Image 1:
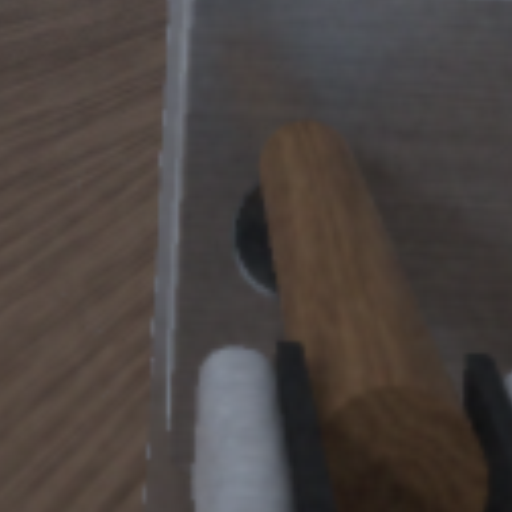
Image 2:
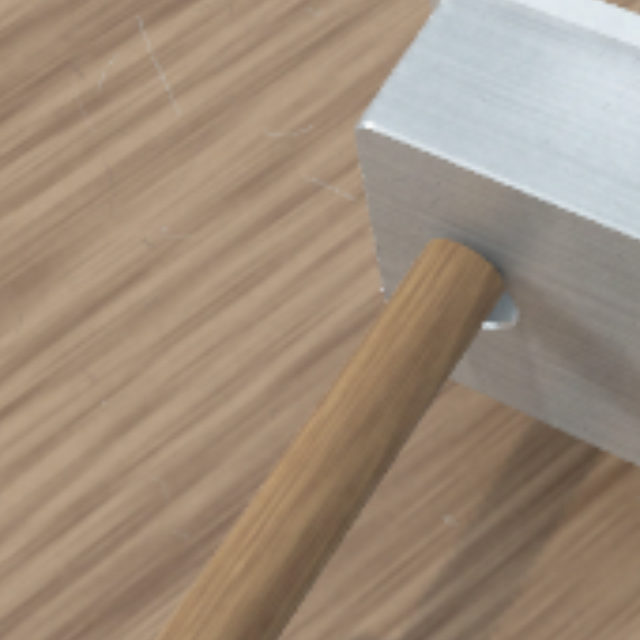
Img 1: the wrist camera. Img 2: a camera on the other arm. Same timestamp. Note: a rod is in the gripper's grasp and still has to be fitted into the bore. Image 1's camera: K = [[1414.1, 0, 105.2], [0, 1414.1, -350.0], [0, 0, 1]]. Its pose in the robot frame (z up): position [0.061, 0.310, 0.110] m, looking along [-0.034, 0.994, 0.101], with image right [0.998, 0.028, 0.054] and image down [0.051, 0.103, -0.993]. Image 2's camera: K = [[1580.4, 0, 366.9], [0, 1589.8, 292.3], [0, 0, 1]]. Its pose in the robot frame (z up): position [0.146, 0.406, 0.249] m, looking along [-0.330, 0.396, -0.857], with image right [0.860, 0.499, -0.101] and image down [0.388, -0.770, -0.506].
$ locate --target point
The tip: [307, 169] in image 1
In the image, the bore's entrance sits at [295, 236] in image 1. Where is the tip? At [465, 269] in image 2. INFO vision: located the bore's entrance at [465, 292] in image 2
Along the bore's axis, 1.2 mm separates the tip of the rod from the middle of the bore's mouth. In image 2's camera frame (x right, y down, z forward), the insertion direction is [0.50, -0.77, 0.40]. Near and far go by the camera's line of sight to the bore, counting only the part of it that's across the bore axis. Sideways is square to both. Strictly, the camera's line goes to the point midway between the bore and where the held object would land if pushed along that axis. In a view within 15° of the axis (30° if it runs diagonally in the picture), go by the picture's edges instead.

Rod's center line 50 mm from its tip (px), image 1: [347, 306]
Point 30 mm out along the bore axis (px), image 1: [324, 321]
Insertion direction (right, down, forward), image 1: [0.03, 0.10, 0.99]
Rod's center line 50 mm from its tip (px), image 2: [263, 570]
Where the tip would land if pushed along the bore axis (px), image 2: [469, 262]
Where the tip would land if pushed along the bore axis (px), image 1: [306, 167]
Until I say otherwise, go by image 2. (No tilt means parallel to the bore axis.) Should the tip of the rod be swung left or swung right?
It should be swung left.
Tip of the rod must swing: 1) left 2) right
1
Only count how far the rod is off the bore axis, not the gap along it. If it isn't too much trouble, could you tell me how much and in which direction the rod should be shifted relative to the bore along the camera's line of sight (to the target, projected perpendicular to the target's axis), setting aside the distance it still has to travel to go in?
8.8 mm away from the camera
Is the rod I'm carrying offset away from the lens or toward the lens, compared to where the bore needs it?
It's offset toward the lens.
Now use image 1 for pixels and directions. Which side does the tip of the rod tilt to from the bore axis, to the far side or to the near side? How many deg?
Far side, 1°
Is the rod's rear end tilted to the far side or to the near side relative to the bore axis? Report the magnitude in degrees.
Near side, 1°
